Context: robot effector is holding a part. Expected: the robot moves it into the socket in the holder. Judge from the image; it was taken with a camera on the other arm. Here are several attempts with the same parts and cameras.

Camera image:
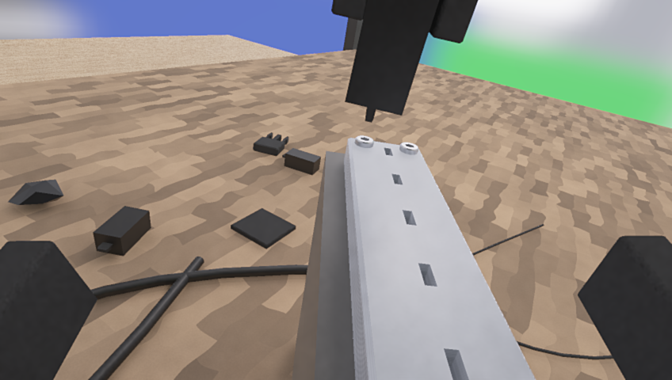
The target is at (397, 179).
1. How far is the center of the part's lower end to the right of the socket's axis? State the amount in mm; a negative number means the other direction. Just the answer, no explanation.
-12.3
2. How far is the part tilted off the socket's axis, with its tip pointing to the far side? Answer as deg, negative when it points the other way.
4
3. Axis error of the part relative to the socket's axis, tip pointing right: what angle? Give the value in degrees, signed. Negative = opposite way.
-3
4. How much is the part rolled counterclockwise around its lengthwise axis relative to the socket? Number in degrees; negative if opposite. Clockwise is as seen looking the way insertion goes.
-6
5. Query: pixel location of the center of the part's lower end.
(368, 118)

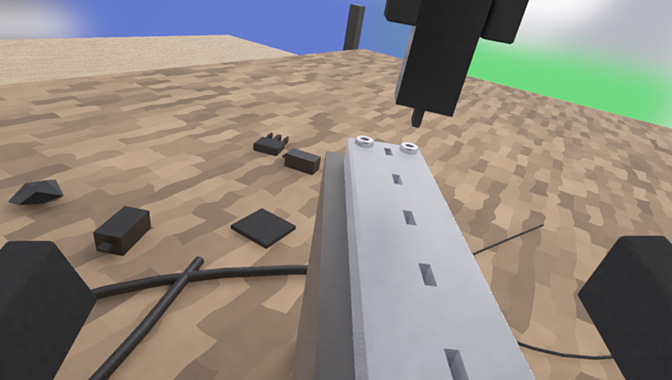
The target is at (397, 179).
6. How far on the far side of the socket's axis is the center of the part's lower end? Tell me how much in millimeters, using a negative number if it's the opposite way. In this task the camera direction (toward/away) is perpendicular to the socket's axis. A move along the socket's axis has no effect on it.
1.5
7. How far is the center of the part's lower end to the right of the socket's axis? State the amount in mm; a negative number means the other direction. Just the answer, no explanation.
0.8
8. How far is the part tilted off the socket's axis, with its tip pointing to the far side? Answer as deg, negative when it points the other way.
-3
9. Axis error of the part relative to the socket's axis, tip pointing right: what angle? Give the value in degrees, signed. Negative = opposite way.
-1
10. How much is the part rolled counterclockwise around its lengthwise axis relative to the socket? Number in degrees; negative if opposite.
-8
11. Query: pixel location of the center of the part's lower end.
(414, 124)

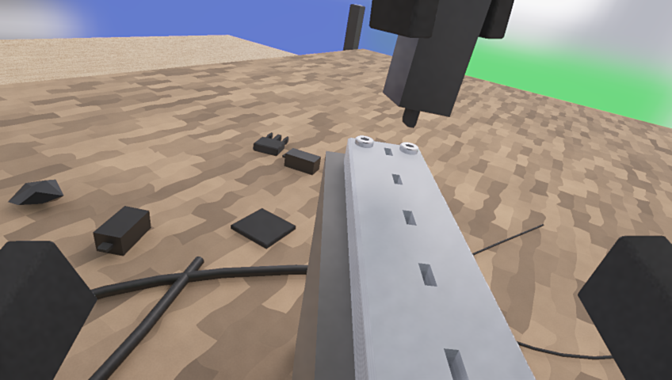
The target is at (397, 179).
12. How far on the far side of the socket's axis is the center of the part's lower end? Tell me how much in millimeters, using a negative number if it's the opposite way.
4.8
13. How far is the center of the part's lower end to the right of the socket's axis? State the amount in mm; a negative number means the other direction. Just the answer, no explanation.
-1.1
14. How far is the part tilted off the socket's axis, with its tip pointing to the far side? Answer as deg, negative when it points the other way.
-5
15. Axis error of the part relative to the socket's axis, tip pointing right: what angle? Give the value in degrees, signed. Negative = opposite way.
-2
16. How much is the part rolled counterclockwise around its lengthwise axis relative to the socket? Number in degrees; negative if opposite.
7
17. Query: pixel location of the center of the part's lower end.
(407, 125)

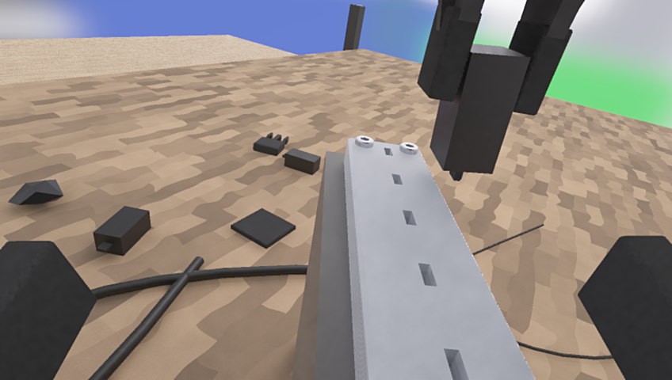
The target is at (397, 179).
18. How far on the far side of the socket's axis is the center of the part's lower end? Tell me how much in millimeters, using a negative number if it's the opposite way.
12.6
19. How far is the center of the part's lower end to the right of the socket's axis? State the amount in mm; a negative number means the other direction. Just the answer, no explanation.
16.6
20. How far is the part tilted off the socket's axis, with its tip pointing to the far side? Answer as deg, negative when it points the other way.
2
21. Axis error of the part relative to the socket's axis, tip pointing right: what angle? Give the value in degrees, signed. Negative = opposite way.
4
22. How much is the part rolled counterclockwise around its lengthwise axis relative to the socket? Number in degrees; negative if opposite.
0
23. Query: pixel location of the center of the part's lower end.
(454, 177)

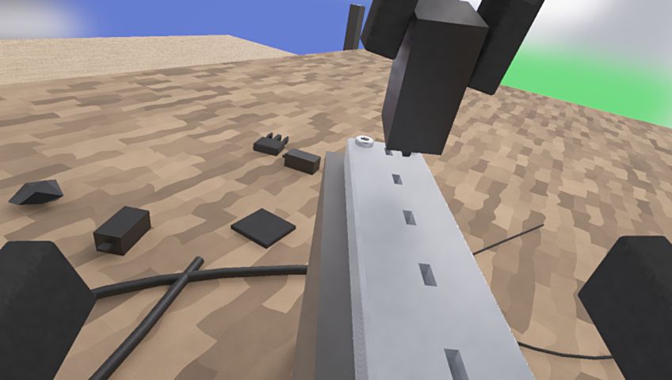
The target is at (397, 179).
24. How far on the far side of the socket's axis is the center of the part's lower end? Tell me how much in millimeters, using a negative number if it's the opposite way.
0.1
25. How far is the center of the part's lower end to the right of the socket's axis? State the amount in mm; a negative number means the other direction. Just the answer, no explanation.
0.0
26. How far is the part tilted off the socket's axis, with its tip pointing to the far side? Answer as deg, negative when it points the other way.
14
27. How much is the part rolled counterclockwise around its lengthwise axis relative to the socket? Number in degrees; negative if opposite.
0
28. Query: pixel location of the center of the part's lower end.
(404, 151)

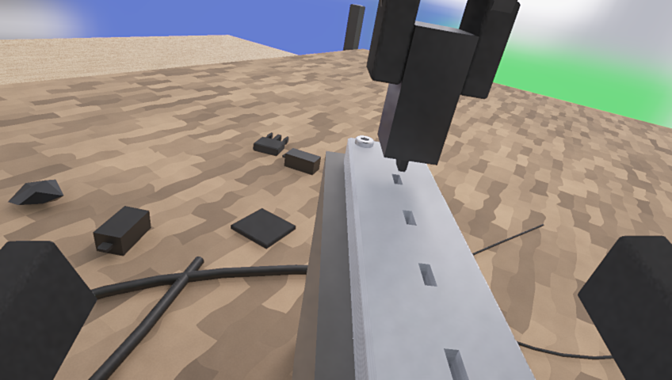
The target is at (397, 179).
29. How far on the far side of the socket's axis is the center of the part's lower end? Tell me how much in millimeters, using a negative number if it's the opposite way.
0.0
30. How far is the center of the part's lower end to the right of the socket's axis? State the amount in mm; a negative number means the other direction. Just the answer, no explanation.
0.0
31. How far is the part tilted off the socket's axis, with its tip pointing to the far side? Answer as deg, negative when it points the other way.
0
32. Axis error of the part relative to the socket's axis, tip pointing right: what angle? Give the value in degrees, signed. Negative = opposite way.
0
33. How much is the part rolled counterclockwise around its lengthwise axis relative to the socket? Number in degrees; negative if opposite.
0
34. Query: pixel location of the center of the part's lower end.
(400, 167)

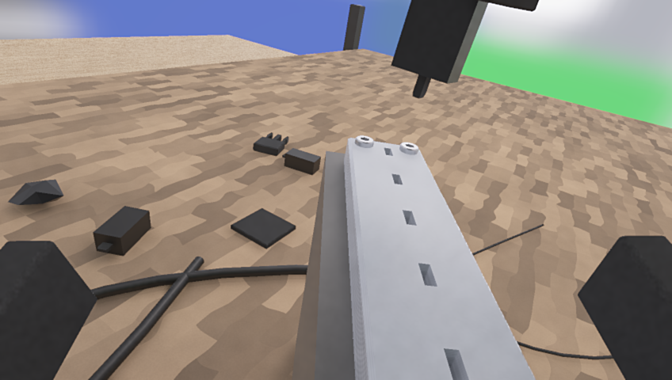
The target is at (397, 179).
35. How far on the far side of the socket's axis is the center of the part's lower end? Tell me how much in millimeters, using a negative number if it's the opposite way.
1.7
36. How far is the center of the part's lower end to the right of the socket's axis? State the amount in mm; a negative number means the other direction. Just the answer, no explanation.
-0.4
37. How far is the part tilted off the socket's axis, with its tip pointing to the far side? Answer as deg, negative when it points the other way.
-5
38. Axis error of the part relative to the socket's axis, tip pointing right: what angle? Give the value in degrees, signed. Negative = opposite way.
-5
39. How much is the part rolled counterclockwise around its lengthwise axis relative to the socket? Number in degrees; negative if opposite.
-27
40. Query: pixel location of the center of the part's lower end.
(417, 97)

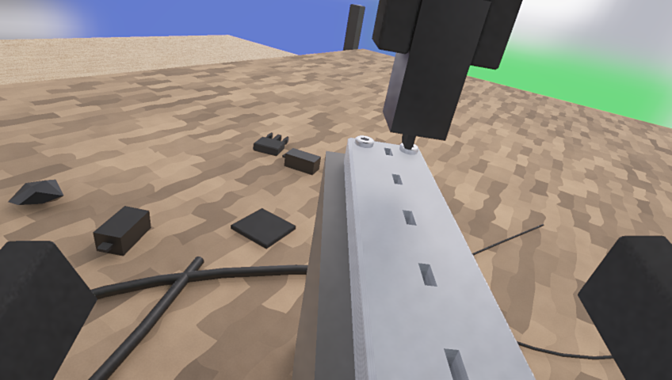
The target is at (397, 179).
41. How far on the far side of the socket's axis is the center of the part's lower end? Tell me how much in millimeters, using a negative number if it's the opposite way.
-0.1
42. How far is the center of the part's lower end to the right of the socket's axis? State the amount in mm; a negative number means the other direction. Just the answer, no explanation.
0.0
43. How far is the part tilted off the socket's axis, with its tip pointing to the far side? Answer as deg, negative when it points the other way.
0
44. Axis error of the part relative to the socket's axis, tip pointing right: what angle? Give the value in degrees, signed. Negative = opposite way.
0
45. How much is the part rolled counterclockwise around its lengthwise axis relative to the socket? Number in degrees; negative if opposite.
0
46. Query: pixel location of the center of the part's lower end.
(406, 145)
